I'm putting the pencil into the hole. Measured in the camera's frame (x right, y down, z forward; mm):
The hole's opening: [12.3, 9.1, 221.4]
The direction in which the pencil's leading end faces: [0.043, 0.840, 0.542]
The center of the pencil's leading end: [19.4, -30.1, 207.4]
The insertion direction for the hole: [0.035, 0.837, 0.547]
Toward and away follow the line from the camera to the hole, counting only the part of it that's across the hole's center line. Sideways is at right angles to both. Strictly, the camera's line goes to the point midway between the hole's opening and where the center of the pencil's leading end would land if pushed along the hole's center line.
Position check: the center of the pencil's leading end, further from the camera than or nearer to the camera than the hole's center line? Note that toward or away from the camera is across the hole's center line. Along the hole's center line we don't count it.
further
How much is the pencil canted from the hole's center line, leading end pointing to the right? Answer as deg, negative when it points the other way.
1
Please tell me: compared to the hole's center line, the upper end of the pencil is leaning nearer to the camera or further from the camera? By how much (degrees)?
0°
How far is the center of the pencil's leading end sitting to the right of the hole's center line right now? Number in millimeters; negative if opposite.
8
